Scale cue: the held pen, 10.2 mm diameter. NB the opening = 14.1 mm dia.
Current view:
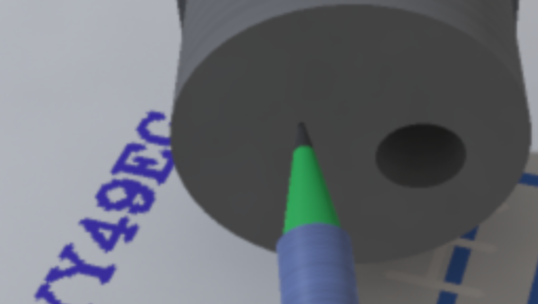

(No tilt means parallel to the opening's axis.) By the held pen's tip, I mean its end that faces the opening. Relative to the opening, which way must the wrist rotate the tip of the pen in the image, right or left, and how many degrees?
Right, 5.2 degrees
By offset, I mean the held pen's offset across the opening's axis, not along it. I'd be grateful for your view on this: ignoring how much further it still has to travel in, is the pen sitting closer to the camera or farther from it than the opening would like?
closer
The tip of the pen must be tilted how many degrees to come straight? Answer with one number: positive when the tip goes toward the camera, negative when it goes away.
-4.2°
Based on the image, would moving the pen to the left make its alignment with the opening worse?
Yes
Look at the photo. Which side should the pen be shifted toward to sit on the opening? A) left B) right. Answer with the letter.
B
